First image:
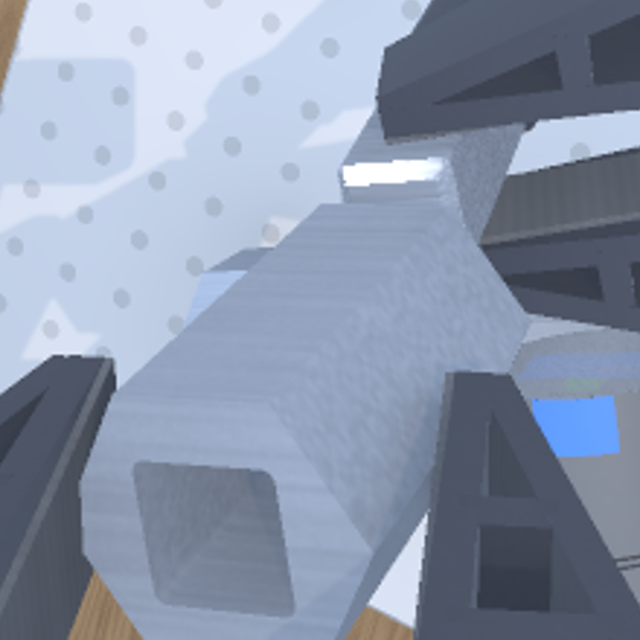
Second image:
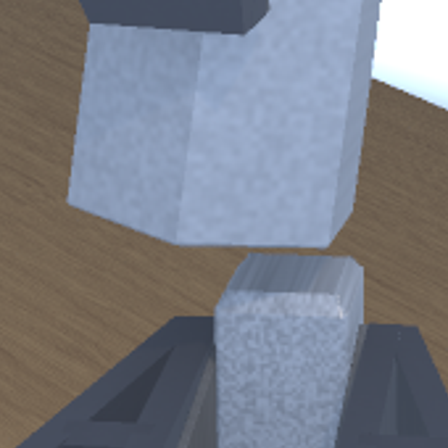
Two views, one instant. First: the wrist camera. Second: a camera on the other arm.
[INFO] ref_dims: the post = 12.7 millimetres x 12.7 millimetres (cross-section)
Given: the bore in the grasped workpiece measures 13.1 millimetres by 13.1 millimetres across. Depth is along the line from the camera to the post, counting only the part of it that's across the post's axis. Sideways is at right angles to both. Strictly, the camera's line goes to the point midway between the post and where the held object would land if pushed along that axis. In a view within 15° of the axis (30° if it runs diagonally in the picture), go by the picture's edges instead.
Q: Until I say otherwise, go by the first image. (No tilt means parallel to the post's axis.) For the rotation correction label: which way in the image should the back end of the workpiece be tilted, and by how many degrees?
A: Right, 9.1°

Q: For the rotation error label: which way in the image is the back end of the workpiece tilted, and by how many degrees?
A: Left, 9.1°

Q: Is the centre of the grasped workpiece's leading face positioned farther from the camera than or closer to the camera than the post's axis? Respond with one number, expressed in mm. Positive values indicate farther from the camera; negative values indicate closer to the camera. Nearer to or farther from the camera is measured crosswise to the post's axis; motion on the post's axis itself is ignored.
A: 6.1

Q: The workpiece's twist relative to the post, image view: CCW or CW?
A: CW

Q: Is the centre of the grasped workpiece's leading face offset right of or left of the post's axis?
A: right

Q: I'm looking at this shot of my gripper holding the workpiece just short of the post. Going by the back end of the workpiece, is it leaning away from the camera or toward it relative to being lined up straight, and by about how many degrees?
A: Toward the camera, 2.4°

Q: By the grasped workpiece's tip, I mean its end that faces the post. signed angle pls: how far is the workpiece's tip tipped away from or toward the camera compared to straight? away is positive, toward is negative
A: +2.4°

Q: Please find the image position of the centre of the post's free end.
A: x=400, y=222

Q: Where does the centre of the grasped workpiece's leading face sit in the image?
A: x=402, y=315

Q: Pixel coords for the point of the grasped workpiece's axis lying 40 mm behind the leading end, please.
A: x=219, y=532

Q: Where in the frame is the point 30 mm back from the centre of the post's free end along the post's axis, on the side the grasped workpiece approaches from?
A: x=317, y=390

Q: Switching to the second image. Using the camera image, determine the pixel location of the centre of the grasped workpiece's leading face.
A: x=215, y=209

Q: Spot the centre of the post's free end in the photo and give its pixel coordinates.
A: x=291, y=273

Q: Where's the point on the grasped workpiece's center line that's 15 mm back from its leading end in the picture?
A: x=235, y=56

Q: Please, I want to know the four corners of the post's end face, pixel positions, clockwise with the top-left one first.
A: x=248, y=251, x=353, y=255, x=338, y=296, x=226, y=292

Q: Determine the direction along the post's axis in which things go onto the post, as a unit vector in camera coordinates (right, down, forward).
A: [-0.01, 0.99, 0.15]

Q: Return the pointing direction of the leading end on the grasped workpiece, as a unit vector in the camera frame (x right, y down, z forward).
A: [-0.14, 0.99, 0.05]

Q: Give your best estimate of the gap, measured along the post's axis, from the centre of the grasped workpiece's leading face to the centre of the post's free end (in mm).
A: 6.1 mm

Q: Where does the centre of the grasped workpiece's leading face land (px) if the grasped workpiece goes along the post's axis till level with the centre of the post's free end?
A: x=216, y=270

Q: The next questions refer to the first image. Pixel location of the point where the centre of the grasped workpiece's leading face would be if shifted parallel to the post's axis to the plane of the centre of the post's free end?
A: x=416, y=284

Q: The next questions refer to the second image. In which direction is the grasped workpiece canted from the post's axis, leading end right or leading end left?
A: left

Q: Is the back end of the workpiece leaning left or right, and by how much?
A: Right, 8.1°
